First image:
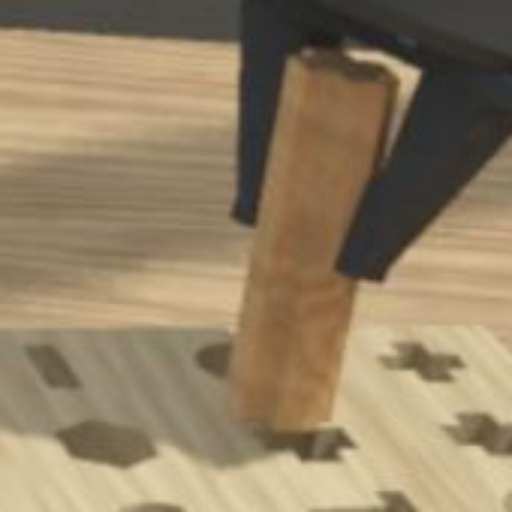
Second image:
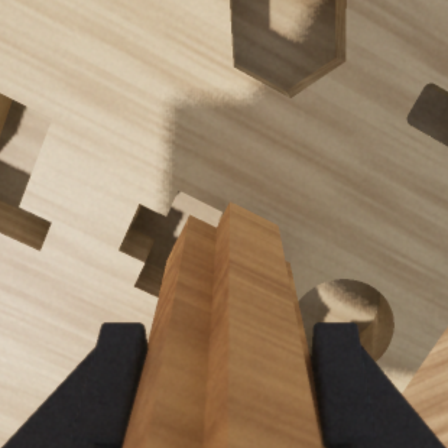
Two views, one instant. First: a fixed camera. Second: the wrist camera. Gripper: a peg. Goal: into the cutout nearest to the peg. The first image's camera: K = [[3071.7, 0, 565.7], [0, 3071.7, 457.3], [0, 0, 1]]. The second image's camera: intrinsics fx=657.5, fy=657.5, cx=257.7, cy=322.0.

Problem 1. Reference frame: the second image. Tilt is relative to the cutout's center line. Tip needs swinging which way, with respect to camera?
Away from the camera.
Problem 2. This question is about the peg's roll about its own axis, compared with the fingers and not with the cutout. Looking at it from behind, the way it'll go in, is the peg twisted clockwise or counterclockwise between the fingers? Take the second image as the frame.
clockwise
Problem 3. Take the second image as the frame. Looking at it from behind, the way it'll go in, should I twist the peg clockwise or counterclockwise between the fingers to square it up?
counterclockwise
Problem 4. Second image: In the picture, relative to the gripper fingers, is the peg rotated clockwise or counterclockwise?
It's rotated clockwise.
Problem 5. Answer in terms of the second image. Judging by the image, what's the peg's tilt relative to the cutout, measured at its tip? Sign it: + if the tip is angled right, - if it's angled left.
-2°
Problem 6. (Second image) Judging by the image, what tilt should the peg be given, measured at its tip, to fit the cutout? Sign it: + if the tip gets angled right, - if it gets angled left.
2°
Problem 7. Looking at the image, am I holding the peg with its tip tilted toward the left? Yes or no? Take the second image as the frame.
Yes
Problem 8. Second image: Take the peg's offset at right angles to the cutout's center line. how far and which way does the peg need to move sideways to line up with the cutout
9 mm left
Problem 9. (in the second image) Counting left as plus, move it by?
9 mm
